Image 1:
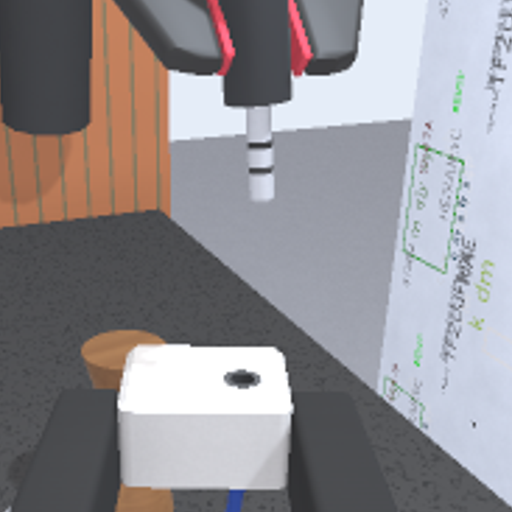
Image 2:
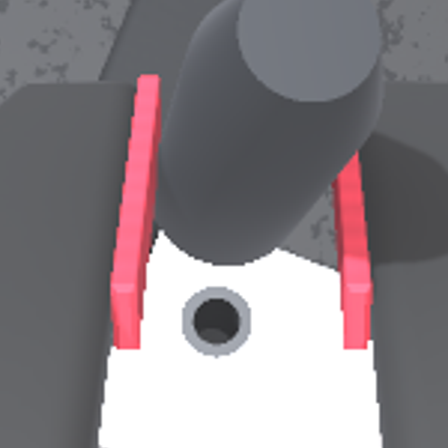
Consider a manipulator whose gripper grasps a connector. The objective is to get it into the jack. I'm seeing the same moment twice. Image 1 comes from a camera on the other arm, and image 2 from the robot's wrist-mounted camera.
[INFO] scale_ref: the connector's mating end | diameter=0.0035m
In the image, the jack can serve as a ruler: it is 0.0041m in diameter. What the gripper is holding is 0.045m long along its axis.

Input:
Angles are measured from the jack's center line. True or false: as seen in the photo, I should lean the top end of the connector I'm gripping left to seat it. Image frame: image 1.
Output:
False

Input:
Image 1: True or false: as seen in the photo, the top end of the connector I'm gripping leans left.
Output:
True

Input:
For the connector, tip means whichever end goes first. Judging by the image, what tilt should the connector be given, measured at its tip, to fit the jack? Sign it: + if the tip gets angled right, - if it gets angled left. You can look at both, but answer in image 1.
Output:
-5°

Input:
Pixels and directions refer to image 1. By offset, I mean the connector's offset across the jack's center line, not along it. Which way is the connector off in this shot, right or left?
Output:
It's off to the right.

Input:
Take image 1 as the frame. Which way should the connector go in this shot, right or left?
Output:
It should go left.
